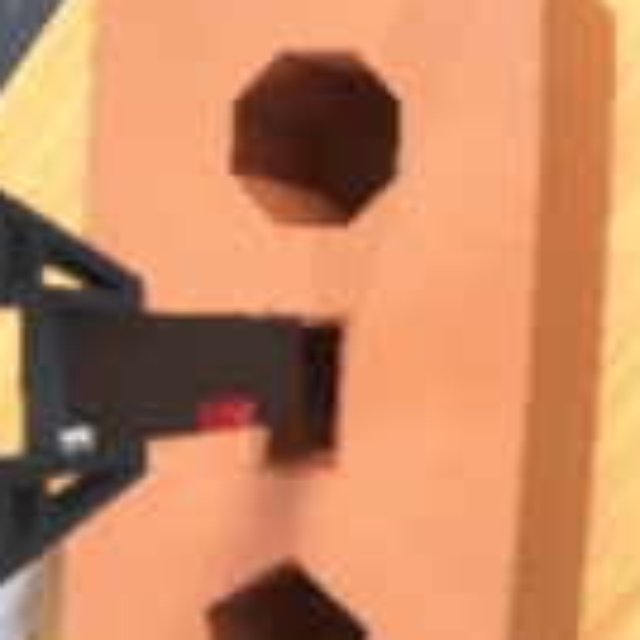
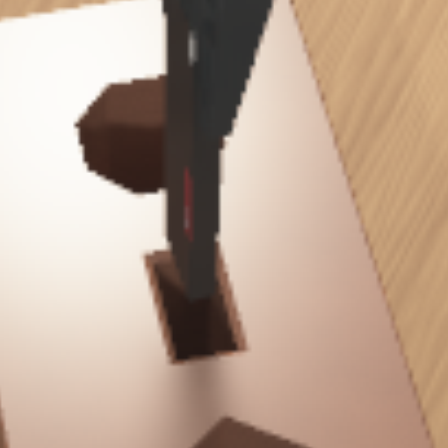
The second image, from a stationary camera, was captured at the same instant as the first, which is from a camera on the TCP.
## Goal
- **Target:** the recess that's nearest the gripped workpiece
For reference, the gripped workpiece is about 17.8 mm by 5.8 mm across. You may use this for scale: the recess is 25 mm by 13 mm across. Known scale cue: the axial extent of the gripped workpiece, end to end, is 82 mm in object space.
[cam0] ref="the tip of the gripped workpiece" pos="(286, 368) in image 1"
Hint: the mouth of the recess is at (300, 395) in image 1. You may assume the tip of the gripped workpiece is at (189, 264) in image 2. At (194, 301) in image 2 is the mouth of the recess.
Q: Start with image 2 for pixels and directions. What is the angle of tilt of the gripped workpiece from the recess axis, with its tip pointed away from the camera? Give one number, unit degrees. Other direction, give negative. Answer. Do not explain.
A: 0.0

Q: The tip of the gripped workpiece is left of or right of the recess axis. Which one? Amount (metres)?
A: Left, 0.0012 m

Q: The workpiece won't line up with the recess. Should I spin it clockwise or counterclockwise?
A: Spin it 4.5° clockwise.

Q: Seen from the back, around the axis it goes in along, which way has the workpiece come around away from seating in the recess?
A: Counterclockwise

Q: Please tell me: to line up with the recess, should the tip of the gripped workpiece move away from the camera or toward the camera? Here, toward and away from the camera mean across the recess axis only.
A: Toward
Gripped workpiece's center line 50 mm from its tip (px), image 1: (155, 375)
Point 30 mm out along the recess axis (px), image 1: (230, 402)
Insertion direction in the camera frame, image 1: [0.46, -0.05, 0.89]
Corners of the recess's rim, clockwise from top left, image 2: (151, 258), (211, 248), (238, 345), (177, 357)
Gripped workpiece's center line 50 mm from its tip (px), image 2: (193, 113)
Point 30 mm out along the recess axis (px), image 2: (197, 218)
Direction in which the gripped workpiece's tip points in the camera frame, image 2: [0.00, 0.49, 0.87]
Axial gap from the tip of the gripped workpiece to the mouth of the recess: 0.0069 m
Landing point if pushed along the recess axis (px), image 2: (189, 282)
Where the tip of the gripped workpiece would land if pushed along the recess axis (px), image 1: (301, 367)
